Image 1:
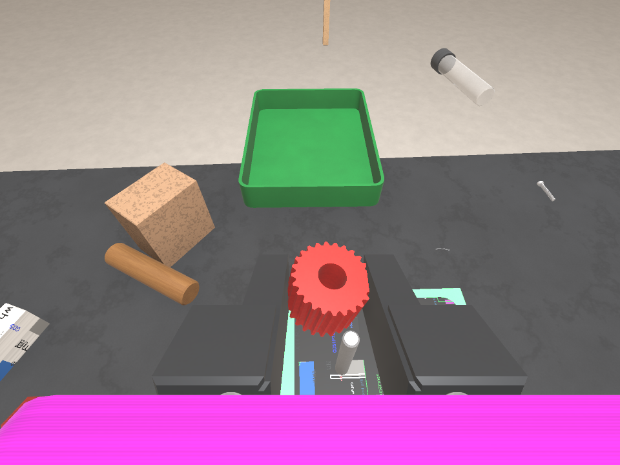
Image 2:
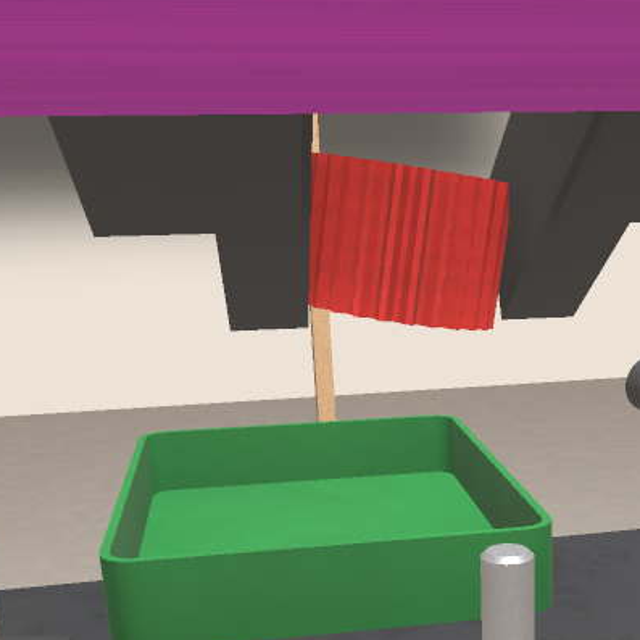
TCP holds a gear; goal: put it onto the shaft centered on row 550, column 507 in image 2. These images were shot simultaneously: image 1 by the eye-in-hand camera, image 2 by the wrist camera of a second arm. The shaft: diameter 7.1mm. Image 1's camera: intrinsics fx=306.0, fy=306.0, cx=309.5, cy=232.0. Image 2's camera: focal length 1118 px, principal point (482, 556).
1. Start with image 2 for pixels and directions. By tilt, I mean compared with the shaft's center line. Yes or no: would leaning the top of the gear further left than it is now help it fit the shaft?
yes

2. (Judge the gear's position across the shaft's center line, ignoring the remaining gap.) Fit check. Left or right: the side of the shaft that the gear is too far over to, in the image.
Left

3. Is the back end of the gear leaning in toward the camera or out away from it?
away
